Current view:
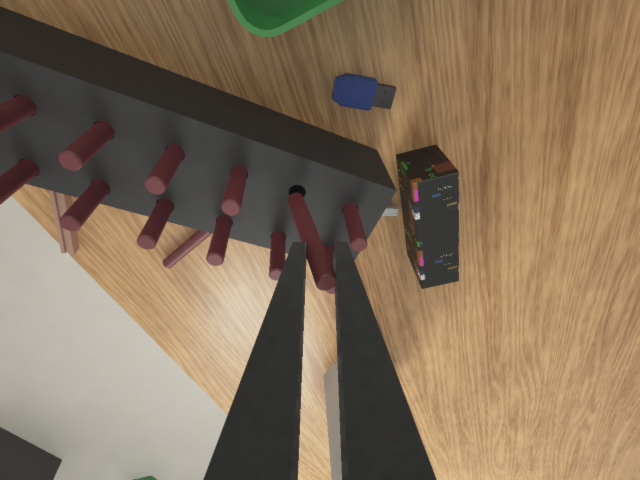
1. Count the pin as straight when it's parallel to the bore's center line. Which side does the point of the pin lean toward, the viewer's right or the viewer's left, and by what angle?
The viewer's left, 9.6°
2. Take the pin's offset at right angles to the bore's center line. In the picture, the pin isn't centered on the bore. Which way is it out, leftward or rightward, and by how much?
Leftward, 1.0 mm
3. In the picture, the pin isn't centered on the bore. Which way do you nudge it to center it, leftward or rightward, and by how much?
Rightward, 1.0 mm
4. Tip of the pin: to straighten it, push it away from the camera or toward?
Toward
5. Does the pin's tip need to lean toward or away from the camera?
It needs to lean toward the camera.
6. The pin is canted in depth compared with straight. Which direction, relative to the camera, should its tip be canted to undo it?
Toward the camera
